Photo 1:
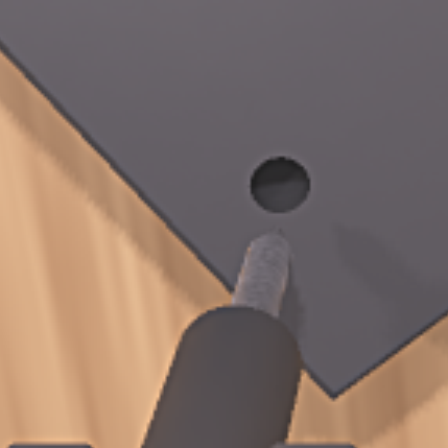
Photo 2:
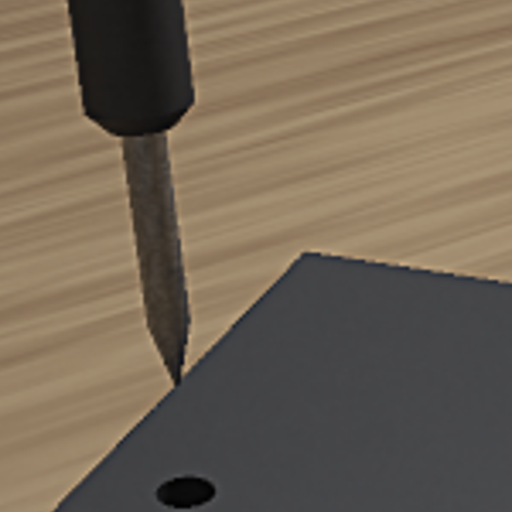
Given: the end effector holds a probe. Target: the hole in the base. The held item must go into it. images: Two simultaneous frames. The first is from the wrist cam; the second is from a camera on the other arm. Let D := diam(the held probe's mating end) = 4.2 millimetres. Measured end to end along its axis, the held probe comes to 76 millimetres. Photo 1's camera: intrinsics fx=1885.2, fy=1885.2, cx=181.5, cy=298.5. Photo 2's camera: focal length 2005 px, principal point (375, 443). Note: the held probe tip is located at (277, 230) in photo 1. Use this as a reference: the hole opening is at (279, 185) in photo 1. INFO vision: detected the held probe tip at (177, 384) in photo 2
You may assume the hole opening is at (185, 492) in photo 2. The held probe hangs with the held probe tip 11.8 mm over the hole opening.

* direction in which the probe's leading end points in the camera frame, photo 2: [0.09, 0.92, 0.38]
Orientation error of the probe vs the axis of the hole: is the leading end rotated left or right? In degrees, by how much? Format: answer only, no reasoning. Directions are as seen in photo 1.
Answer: right, 9°
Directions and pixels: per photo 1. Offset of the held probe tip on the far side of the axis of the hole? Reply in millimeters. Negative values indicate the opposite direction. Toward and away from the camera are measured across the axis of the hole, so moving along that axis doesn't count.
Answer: -0.3
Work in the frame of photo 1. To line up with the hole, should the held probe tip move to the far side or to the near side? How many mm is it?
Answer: far side, 0.3 mm
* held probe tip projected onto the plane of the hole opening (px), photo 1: (271, 183)
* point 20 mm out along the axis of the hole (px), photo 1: (290, 268)
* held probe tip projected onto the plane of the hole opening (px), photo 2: (184, 488)
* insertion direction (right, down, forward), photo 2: [0.01, 0.86, 0.51]
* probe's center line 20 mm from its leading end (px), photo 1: (250, 323)
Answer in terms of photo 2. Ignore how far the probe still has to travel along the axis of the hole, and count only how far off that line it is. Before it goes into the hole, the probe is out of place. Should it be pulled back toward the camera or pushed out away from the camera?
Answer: Pulled back
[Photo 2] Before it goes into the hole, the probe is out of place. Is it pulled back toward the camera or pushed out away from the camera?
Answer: Pushed out
